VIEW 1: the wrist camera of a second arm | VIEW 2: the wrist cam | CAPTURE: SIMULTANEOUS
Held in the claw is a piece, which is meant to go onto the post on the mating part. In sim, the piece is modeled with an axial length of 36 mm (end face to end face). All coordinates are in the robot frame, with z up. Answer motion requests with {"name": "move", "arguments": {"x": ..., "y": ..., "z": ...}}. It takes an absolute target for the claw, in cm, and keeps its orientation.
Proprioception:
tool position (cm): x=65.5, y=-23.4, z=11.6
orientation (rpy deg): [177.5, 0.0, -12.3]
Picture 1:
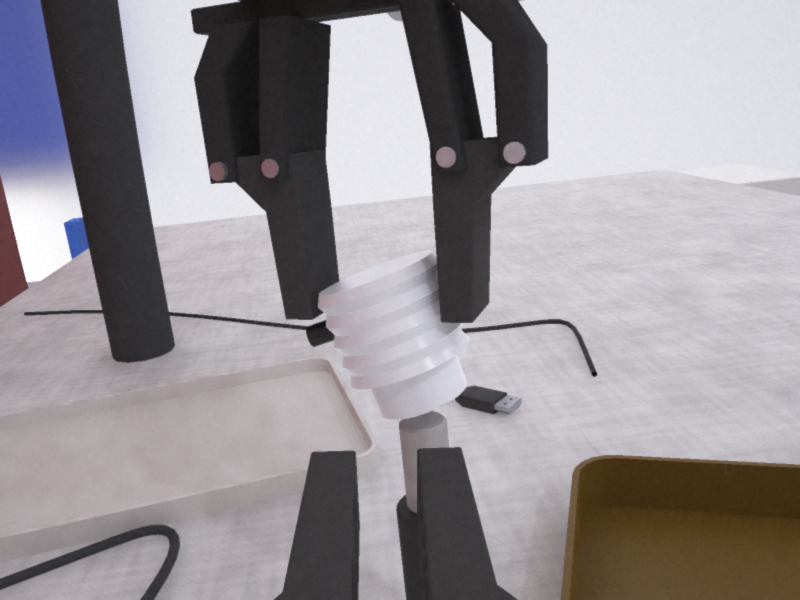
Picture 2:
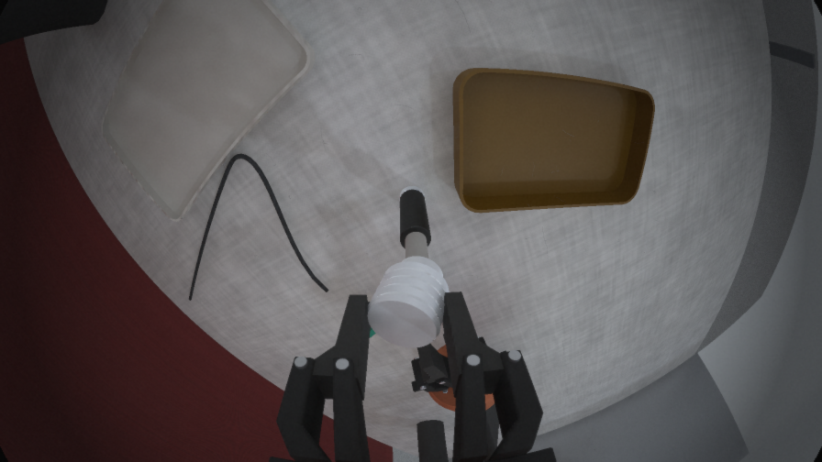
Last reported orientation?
[177.5, 0.0, -12.3]

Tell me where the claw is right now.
x=65.5, y=-23.4, z=11.6

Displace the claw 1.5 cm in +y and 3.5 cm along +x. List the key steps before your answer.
Now at x=65.5, y=-23.4, z=11.6
Move by x=3.5, y=1.5, z=0.0
x: 65.5 + 3.5 = 69.0
y: -23.4 + 1.5 = -21.9
z: 11.6 + 0.0 = 11.6
Final answer: {"name": "move", "arguments": {"x": 69.0, "y": -21.9, "z": 11.6}}
